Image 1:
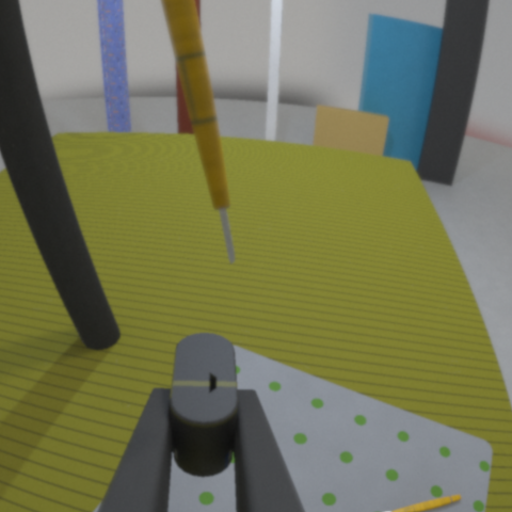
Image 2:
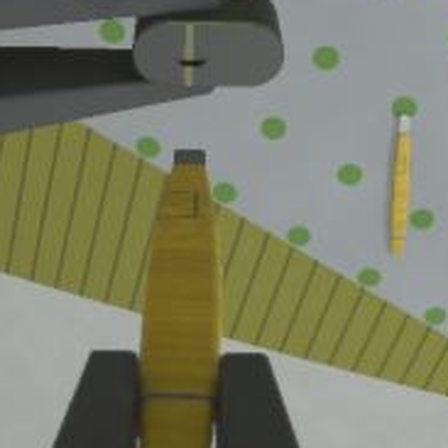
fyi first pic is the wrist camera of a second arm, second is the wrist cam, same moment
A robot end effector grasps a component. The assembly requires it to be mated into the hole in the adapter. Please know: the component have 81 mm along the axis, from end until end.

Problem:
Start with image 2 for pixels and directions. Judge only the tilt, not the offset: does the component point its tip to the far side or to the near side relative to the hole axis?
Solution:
far side

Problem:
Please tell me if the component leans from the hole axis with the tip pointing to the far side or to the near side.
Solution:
far side

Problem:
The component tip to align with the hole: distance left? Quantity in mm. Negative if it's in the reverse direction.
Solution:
-0.2

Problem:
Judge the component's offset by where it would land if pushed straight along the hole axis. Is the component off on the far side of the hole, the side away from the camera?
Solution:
Yes

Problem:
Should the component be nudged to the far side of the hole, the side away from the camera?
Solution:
No
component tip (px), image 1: (232, 258)
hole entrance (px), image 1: (213, 382)
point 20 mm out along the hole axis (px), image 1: (216, 288)
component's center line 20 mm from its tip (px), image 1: (206, 130)
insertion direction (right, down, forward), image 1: [-0.02, 0.84, 0.54]
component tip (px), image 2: (190, 150)
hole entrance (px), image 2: (191, 63)
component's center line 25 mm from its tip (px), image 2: (186, 213)
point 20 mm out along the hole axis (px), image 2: (191, 119)
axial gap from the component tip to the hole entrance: 25.5 mm
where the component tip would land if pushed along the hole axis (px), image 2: (190, 75)
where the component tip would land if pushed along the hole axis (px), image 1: (225, 383)

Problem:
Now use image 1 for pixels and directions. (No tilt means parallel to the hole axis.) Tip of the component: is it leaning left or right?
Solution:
Right.

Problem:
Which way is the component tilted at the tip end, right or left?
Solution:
Right

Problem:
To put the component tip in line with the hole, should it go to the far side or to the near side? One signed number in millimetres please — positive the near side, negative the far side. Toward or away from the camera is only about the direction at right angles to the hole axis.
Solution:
0.0

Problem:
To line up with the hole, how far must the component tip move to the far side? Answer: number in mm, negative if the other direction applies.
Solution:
0.0
